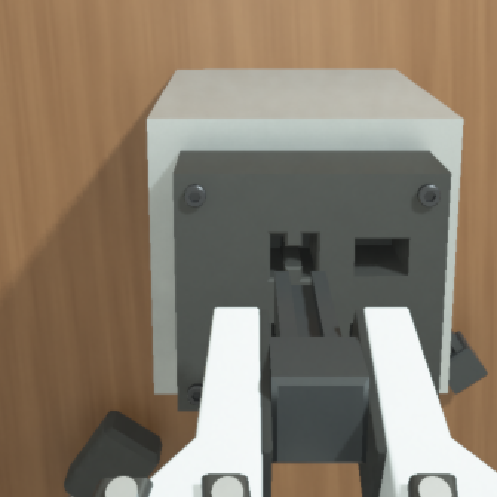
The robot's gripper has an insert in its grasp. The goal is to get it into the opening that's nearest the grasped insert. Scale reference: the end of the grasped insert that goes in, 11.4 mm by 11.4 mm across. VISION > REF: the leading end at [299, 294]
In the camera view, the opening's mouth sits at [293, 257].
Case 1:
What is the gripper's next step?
It's lined up and straight, so slide it straight in.
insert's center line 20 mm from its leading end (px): [306, 338]
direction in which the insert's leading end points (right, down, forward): [0.00, -0.20, 0.98]
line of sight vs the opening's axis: 23°
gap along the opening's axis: 21.2 mm
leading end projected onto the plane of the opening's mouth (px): [293, 258]
